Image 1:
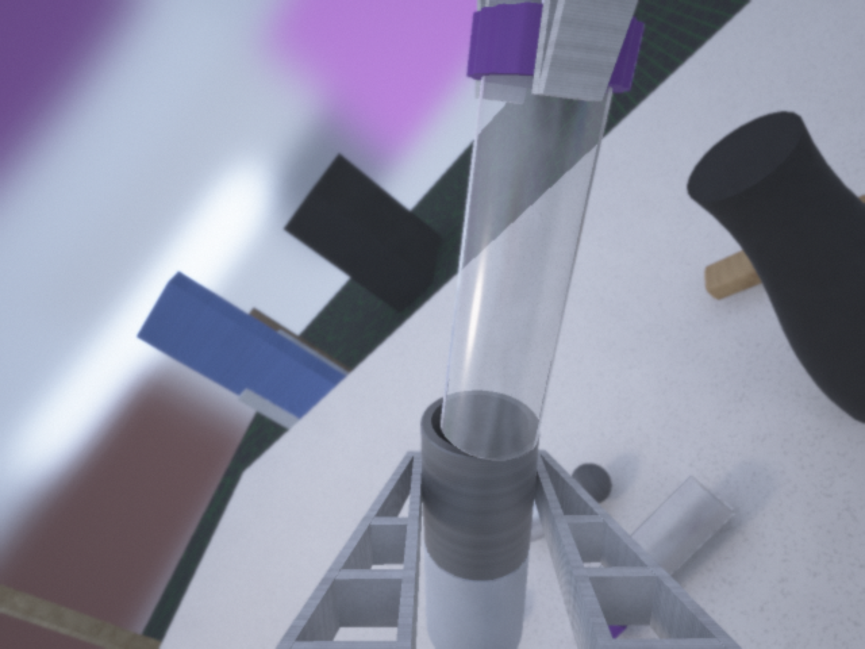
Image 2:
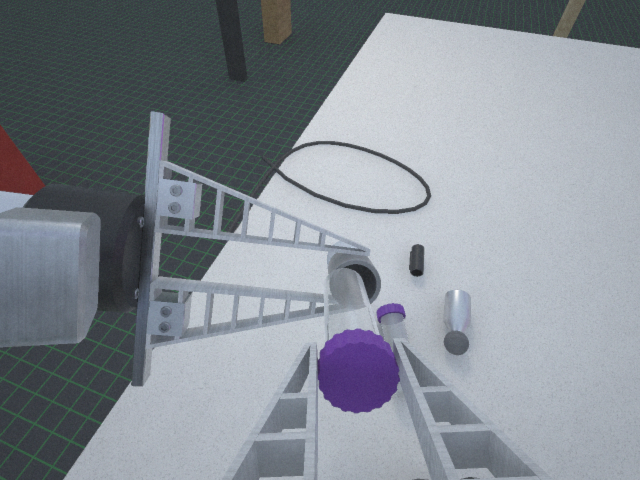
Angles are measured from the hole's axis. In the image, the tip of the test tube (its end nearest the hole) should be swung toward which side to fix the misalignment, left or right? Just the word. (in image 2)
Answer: left

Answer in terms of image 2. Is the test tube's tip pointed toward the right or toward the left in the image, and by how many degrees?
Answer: Toward the right, 2°

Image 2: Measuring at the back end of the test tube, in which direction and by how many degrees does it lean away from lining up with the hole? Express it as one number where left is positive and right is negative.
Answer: +2°

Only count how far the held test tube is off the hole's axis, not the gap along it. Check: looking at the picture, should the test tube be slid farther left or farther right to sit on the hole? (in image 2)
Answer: Farther right

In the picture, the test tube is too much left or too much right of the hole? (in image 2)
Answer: Too much left

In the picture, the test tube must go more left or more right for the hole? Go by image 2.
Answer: More right

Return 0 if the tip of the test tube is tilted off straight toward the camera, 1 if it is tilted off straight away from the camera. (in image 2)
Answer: 0
